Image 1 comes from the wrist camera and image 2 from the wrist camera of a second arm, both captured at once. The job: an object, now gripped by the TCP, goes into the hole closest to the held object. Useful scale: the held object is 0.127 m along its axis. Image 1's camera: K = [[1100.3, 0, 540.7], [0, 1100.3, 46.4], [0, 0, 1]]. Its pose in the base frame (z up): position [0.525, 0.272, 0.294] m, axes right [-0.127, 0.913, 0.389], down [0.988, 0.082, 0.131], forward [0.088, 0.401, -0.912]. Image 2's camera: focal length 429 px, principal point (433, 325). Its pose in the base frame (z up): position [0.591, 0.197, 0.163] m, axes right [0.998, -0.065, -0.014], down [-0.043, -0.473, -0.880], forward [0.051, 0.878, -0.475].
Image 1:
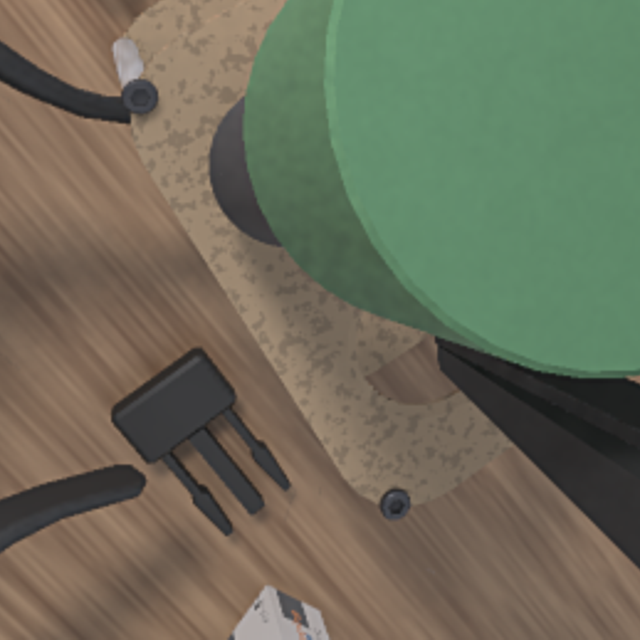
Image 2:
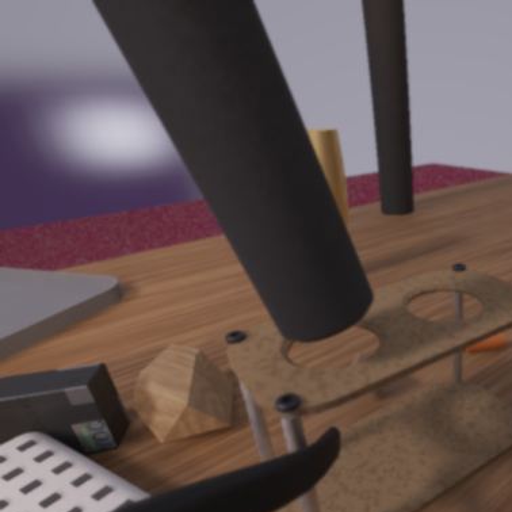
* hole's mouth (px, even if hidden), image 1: (317, 144)
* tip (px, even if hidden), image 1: (293, 163)
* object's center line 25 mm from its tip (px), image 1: (321, 156)
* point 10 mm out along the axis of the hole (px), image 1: (328, 156)
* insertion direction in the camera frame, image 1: [-0.39, -0.13, 0.91]
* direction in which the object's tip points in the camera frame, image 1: [-0.38, 0.14, 0.92]
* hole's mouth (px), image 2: (333, 340)
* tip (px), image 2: (330, 317)
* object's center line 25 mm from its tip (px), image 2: (292, 238)
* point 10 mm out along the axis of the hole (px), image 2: (329, 312)
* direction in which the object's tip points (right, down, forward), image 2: [0.28, 0.82, 0.50]
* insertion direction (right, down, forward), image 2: [0.01, 0.88, 0.48]
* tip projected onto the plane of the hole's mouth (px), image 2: (334, 351)
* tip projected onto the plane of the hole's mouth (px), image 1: (281, 149)

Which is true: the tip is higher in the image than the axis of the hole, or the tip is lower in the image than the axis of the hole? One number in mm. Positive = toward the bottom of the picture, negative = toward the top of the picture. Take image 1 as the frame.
0.3

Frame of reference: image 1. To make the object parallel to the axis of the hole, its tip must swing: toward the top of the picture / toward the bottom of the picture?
up

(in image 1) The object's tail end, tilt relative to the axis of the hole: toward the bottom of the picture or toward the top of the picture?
up

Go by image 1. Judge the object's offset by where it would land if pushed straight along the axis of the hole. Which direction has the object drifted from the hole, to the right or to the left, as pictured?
It has drifted to the left.

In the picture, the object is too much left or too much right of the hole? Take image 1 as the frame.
Too much left
